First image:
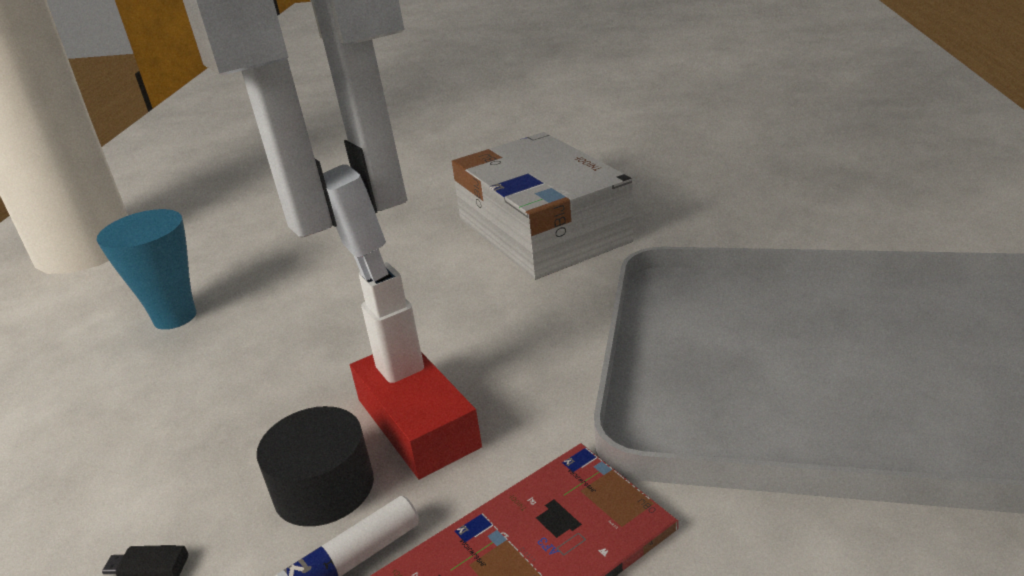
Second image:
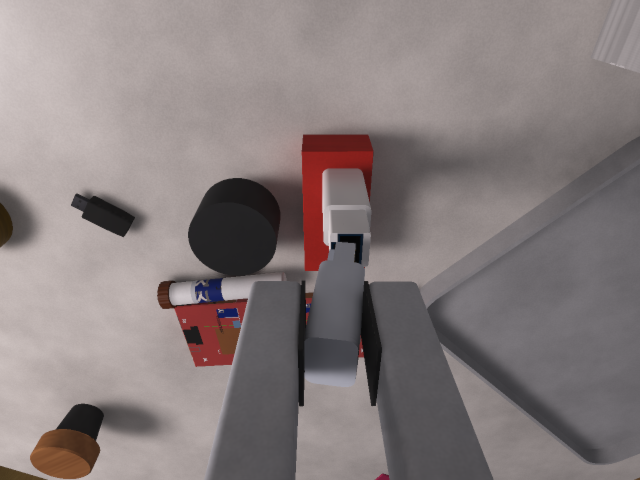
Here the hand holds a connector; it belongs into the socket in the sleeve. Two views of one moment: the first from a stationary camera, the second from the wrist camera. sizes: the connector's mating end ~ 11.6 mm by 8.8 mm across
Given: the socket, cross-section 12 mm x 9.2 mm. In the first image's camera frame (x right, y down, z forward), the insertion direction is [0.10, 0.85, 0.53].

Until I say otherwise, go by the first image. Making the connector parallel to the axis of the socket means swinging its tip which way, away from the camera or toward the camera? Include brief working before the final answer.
If it were straight, the connector would be seen about 60° from end-on
It's seen about 58° from end-on
Its back end leans 60 - 58 = 2° toward the camera, so its tip points away from the camera
So: Toward

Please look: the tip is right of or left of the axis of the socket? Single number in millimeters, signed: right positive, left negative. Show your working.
Tip at [376, 272], socket at [379, 273]
Gap along the axis ≈ 1.9 mm
Pushed straight in, it lands at [376, 276]
Its miss has a component of 3.0 px left
Scale that way ≈ 2.41 px/mm
Offset = 3.0 / 2.41 = 1.2 mm
So: -1.2

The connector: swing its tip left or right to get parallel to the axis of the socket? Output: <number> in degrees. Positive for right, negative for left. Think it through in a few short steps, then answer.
Tip at [376, 272]
30 mm back along its center line: [352, 212]
If it were straight, that would be at [361, 208]
The difference has a component of 10.2 px left
At about 2.55 px/mm, that's 10.2 / 2.55 = 4.0 mm
Its back end leans asin(4.0 / 30) = 8° that way, so its tip points right
So: -8

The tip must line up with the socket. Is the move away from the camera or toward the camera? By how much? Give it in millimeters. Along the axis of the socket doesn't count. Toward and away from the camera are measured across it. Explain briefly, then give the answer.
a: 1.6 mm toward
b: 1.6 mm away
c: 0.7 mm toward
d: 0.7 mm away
The first image: tip at [376, 272], socket at [379, 273]
The second image: tip at [345, 256], socket at [349, 250]
Let g be the gap along the axis, d the offset away from the first image's camera, and s the offset to the right in the first image
s ≈ -1.3 mm
In the first image it looks 0.8 mm out along the axis: 0.87 g + 0.5 d = 0.8
In the second image it looks 1.8 mm out along the axis: 0.58 g - 0.74 d + 0.36 s = 1.8
Solving: g = 1.8 mm, d = -1.6 mm
So: b
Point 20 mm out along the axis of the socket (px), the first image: [370, 232]
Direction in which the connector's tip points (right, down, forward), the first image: [0.21, 0.79, 0.58]
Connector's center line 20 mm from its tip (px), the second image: [339, 294]
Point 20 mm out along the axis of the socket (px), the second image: [354, 287]
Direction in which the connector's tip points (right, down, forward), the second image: [0.13, -0.55, 0.83]
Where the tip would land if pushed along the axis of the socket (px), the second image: [344, 252]

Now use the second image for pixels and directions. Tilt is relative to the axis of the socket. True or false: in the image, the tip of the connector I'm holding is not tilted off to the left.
True

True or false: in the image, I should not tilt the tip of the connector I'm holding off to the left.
False
